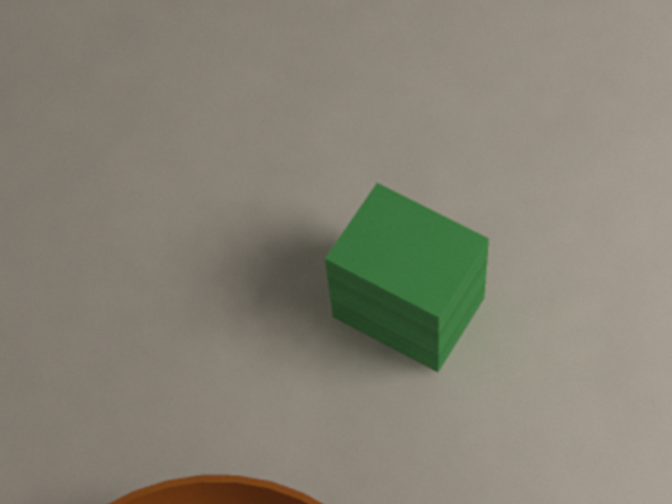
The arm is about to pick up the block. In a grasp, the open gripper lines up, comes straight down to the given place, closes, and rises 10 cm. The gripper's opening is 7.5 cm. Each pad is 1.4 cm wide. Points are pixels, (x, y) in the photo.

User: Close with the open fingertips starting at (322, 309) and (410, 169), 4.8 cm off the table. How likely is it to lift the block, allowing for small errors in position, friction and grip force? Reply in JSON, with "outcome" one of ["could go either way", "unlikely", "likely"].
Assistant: {"outcome": "likely"}
